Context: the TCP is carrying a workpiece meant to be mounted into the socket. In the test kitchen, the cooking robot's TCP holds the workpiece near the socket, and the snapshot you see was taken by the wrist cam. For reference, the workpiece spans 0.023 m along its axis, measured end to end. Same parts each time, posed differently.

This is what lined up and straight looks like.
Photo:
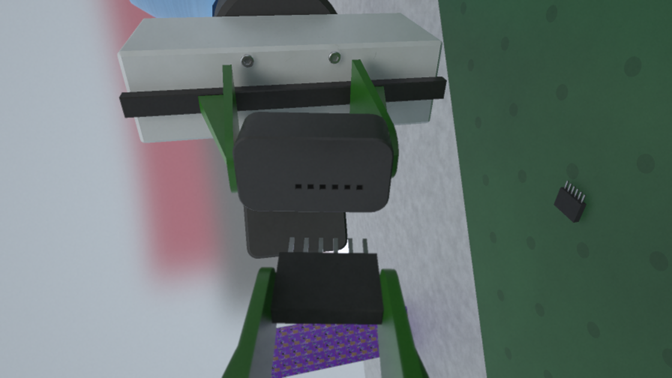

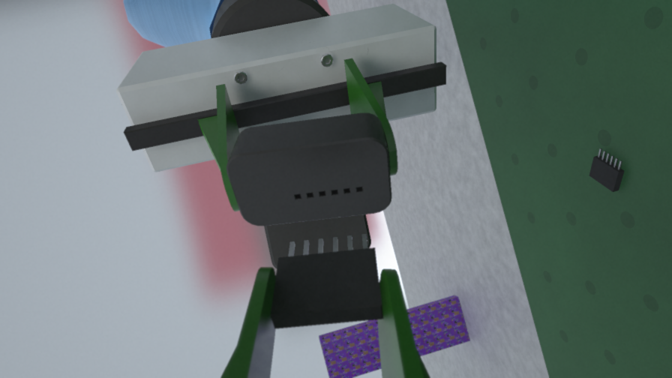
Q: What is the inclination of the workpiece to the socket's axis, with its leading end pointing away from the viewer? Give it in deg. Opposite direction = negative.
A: 0
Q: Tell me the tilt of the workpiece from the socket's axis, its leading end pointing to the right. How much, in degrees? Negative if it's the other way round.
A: 0
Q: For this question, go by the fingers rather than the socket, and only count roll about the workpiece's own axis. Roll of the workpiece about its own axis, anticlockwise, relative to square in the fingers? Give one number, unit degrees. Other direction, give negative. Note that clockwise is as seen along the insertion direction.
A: 9
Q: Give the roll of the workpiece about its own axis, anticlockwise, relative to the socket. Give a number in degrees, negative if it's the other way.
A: 0
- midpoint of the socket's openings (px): (328, 193)
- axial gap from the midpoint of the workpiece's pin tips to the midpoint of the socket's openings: 19.5 mm

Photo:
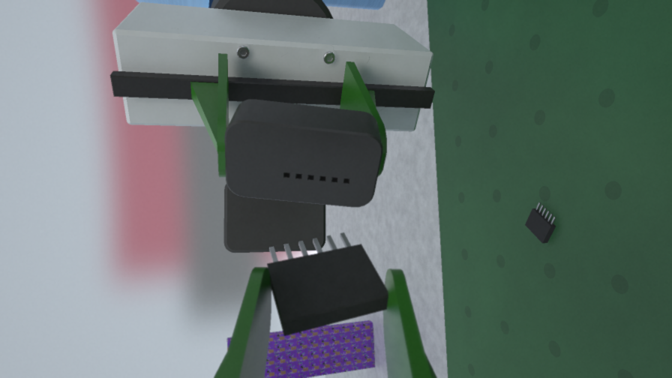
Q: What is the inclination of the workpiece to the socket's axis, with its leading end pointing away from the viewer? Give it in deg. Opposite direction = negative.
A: 0
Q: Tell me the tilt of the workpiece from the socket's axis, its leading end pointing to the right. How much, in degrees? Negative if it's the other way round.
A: -18
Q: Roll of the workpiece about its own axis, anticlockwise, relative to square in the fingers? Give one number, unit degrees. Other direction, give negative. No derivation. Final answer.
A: 0
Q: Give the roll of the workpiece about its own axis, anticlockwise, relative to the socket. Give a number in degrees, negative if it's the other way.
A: 6
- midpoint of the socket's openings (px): (317, 178)
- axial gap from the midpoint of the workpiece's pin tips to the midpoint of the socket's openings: 26.1 mm

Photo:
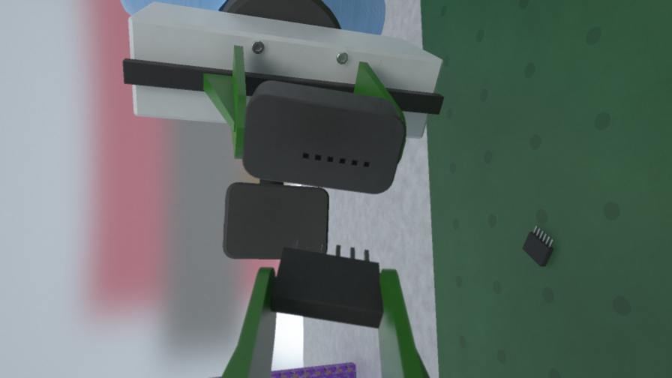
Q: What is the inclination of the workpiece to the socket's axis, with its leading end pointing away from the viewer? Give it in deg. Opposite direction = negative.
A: 1
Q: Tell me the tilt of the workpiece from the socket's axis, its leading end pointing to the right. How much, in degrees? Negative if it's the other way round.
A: 3
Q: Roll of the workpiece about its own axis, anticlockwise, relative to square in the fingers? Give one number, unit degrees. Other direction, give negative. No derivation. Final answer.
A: -9
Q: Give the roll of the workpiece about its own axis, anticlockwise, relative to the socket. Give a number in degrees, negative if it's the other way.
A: -1
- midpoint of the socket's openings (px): (336, 160)
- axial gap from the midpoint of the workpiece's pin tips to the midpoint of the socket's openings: 24.6 mm

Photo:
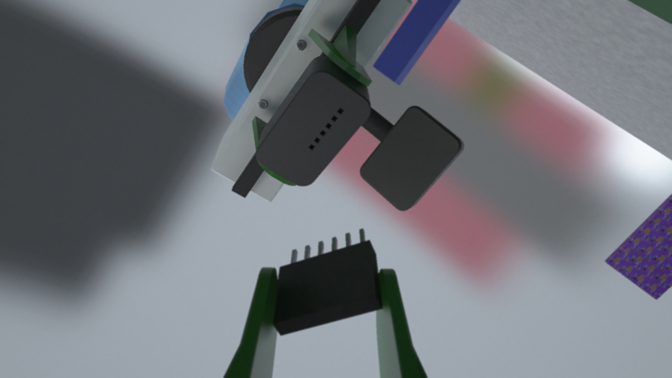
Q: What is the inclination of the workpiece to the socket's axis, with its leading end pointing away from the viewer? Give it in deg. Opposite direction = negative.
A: 2
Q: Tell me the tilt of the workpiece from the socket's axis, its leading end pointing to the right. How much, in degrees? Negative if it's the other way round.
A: 0
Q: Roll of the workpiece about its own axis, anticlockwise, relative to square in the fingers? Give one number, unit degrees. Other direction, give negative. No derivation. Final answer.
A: 23
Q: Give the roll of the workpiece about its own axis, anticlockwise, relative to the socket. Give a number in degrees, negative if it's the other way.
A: -32
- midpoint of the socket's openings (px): (325, 129)
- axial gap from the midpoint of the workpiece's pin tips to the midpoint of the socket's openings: 57.4 mm
